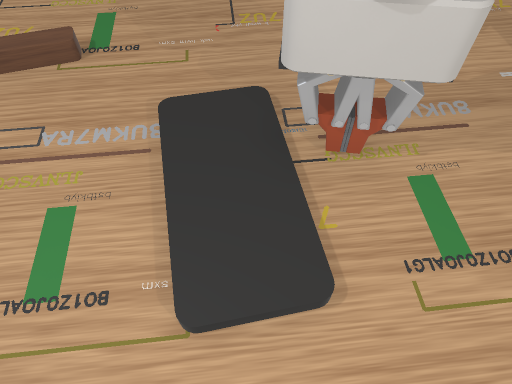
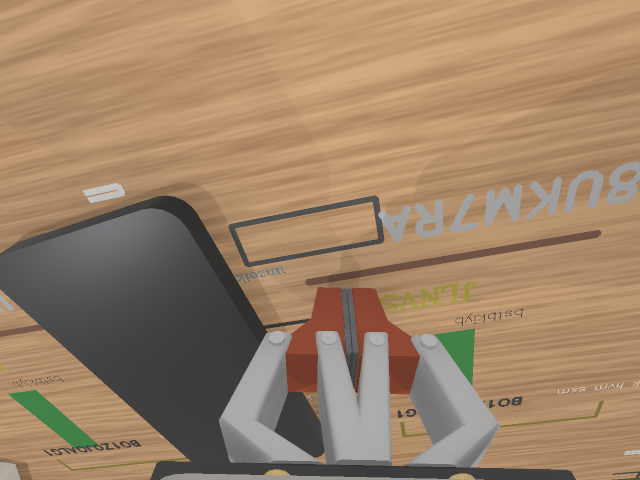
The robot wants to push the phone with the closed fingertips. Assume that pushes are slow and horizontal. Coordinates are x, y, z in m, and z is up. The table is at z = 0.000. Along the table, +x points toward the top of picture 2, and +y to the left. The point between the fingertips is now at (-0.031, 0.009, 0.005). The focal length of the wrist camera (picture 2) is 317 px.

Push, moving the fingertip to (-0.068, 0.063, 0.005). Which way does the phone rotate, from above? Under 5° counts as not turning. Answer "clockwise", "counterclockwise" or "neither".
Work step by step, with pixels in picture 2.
The push goes from (345, 306) to (217, 366).
In picture 2, it goes mostly left.
The center of mass is at (197, 373).
The push's line passes through the center of mass.
Pushing left, through the center of mass, slides it with almost no turn.
Answer: neither

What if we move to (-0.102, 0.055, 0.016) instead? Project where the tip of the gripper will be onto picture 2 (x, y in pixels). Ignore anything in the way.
(241, 435)
